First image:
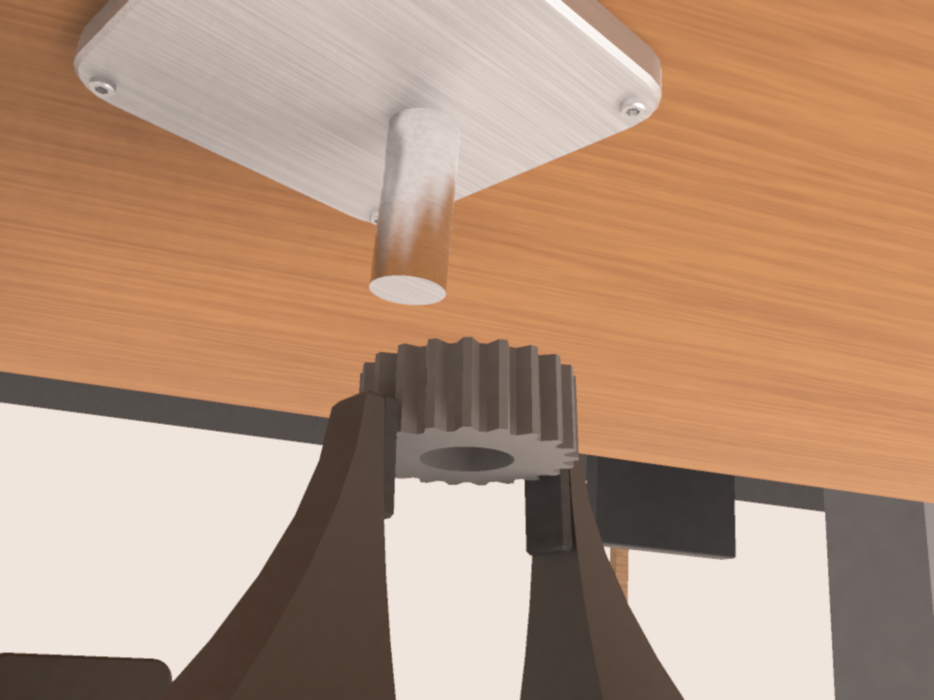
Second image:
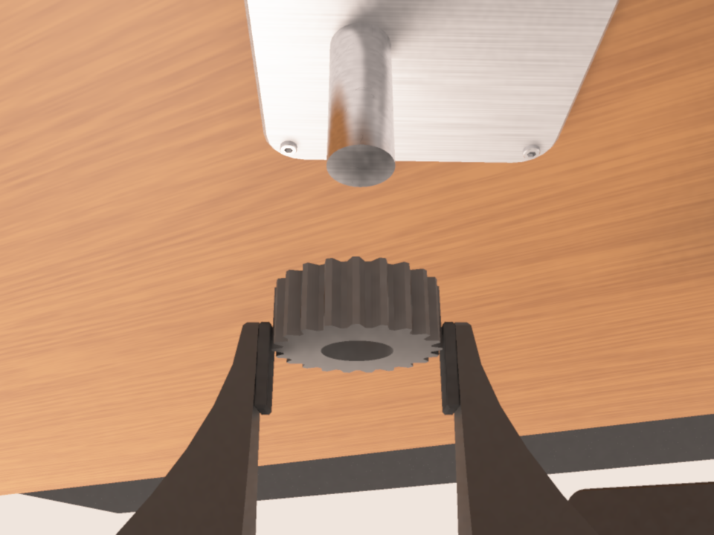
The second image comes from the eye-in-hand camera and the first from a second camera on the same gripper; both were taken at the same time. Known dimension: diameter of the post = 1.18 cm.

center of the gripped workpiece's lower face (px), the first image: [467, 378]
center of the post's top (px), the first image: [407, 290]
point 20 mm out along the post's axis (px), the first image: [394, 417]
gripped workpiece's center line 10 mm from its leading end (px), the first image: [466, 449]
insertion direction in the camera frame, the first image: [0.08, -0.95, 0.31]
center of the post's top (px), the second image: [360, 166]
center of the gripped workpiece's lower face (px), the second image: [356, 290]
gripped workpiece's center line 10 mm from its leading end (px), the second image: [357, 343]
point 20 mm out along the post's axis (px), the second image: [361, 268]
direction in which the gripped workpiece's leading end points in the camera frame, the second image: [0.00, -0.92, 0.40]
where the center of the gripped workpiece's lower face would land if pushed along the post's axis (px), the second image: [356, 214]
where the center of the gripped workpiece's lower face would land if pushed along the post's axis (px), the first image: [476, 269]
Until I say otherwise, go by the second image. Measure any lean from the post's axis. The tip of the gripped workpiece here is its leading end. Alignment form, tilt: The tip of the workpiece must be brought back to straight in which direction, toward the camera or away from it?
The tip must be brought back 5.4° away from the camera.
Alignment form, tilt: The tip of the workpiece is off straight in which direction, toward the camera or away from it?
The tip is off straight by 5.4° toward the camera.
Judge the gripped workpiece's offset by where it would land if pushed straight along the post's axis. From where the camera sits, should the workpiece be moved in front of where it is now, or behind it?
in front
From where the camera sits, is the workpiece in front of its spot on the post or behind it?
behind
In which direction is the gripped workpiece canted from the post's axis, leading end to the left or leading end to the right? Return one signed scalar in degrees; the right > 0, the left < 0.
-0.2
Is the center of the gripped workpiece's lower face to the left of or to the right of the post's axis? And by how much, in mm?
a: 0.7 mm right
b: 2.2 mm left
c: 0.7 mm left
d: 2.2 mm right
c
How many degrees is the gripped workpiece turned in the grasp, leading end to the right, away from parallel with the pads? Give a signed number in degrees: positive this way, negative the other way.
-0.2
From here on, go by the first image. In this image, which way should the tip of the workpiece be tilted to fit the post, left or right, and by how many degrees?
Right, 3.3 degrees
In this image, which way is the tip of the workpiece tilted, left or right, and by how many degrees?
Left, 3.3 degrees
